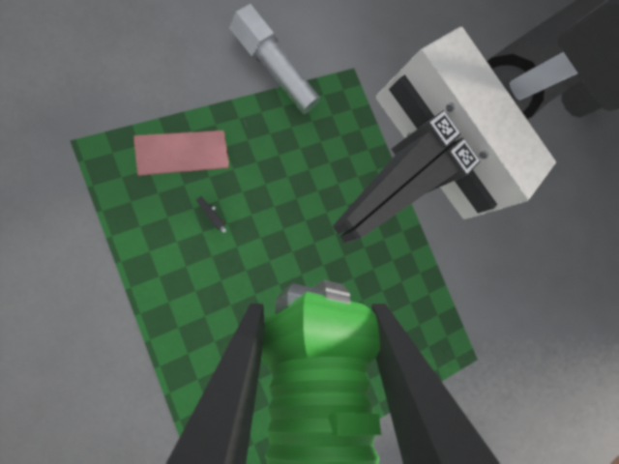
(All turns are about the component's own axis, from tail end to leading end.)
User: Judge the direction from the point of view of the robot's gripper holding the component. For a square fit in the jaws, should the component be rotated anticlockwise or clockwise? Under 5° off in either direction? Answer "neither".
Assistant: Anticlockwise
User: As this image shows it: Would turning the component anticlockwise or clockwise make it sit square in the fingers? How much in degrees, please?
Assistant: Anticlockwise, 30°
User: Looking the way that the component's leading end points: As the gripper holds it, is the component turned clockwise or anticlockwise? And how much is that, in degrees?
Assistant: Clockwise, 30°
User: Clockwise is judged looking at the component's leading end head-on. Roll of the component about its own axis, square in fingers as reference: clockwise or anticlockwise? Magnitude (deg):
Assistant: Anticlockwise, 30°
